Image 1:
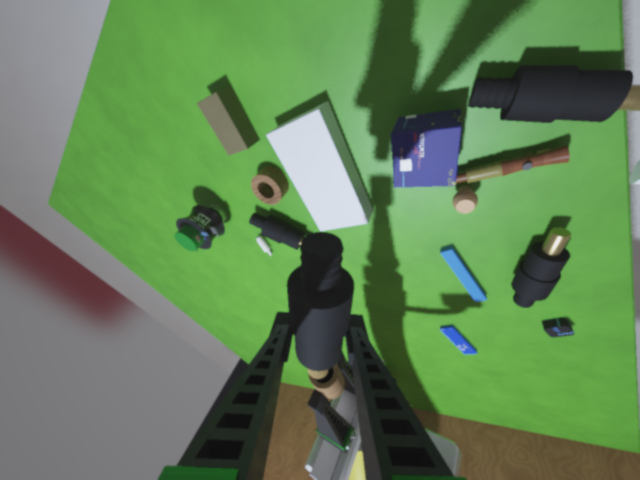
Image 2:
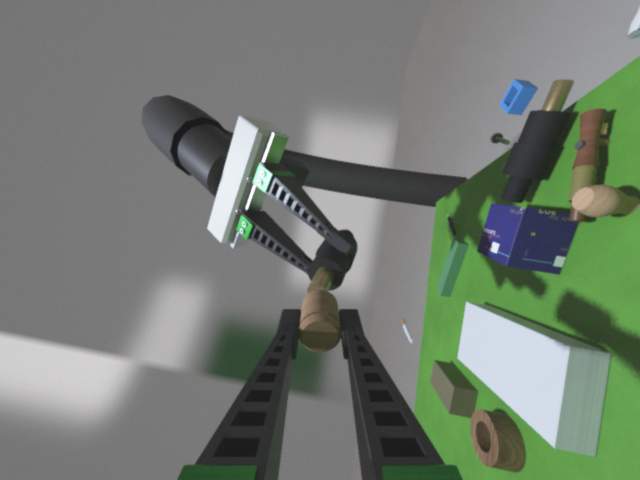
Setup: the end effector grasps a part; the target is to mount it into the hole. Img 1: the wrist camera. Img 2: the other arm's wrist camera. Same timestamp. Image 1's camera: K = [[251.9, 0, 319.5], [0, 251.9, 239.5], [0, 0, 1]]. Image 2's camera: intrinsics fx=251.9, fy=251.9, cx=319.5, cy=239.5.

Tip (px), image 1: [317, 368]
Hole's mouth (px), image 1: [323, 371]
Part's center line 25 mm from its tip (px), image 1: [318, 345]
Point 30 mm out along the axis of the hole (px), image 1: [312, 356]
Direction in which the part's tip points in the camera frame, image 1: [-0.02, 0.82, 0.57]
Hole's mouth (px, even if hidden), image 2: [319, 305]
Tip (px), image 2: [316, 292]
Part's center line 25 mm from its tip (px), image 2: [326, 273]
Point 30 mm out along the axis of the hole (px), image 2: [319, 283]
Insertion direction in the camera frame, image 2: [0.00, 0.28, -0.96]
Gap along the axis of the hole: 0.0151 m
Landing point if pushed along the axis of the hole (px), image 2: [316, 303]
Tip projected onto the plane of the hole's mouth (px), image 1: [323, 375]

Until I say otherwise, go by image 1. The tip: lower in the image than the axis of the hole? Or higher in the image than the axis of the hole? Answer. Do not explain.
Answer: Lower

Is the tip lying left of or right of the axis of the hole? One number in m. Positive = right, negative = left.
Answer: -0.0002

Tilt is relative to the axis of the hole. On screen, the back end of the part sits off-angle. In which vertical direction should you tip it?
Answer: Down

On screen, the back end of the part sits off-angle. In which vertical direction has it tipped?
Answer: Up
